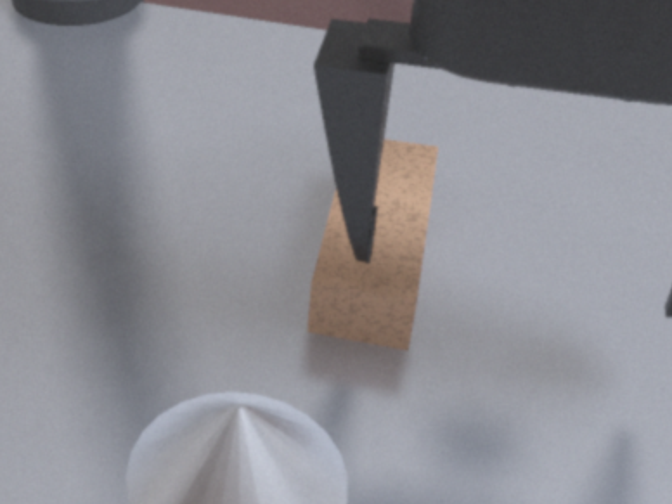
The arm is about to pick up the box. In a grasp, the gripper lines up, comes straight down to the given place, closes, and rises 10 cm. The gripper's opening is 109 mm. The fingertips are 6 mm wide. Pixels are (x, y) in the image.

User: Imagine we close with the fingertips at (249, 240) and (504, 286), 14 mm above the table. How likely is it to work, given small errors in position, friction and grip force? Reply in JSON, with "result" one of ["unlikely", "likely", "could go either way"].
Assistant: {"result": "likely"}
